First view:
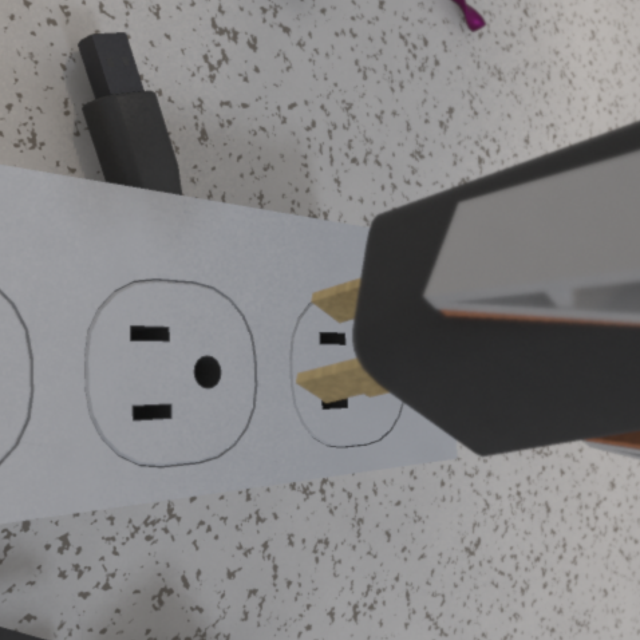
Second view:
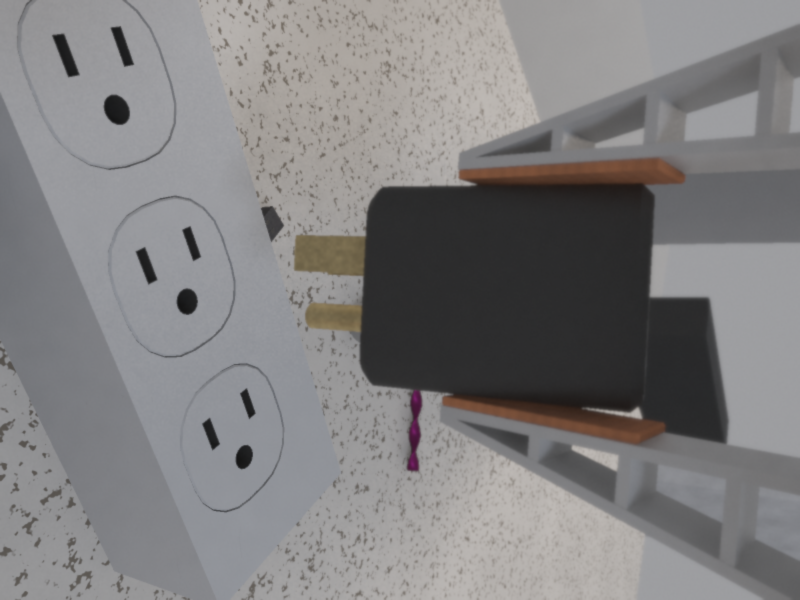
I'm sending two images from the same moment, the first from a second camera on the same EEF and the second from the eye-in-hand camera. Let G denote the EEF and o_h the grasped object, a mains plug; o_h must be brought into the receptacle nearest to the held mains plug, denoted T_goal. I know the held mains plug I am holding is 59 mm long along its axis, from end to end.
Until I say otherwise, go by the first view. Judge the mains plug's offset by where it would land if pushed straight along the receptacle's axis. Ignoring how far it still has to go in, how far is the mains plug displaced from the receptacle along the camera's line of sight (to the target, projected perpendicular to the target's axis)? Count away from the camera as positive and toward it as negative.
+1.5 mm
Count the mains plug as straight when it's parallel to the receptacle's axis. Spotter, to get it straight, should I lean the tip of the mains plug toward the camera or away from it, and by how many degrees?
Away from the camera, 7°
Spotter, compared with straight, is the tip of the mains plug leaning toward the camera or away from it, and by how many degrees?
Toward the camera, 7°
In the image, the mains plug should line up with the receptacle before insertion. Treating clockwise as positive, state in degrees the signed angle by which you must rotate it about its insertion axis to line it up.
-26°
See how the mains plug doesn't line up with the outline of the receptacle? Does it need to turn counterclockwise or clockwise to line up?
counterclockwise
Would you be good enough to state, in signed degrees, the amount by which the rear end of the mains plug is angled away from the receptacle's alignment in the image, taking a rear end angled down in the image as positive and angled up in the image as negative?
-8°
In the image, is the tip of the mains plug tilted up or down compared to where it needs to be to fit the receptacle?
down
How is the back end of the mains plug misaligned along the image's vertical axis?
Tilted up
